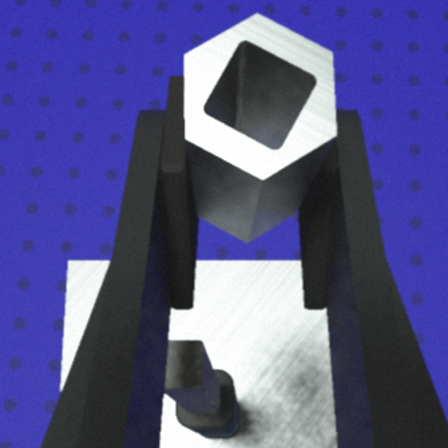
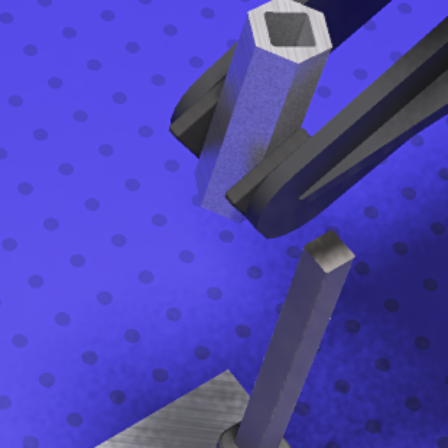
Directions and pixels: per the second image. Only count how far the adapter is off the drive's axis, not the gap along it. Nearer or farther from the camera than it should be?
nearer
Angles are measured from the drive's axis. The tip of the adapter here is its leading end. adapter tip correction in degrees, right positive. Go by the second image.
2
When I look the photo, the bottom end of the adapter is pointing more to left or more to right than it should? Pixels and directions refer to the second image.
left
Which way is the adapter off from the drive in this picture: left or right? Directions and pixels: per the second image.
left
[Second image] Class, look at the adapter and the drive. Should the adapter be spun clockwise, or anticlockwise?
anticlockwise
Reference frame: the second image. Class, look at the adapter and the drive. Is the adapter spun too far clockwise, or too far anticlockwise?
clockwise
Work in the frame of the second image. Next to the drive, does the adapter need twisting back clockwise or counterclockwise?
counterclockwise
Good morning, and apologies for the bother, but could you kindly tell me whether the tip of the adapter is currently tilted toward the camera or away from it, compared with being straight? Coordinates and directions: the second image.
Toward
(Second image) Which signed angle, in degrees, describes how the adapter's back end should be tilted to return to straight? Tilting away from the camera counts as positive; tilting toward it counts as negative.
-6°
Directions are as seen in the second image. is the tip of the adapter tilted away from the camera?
no
